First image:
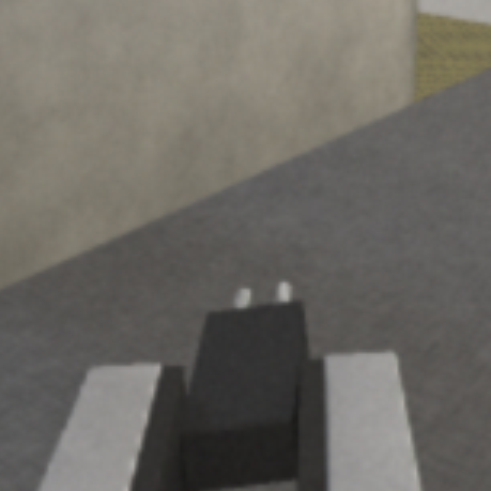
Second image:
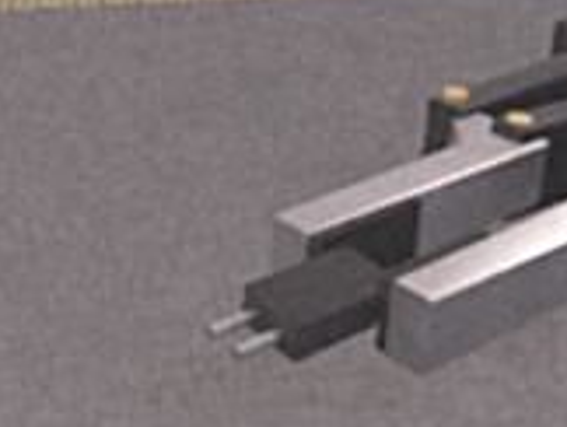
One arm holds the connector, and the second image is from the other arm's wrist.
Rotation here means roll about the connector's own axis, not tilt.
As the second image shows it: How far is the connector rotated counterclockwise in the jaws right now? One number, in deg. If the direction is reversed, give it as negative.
-6

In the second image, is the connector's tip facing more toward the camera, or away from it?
toward

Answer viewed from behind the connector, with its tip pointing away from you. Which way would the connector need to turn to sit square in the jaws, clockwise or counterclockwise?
clockwise
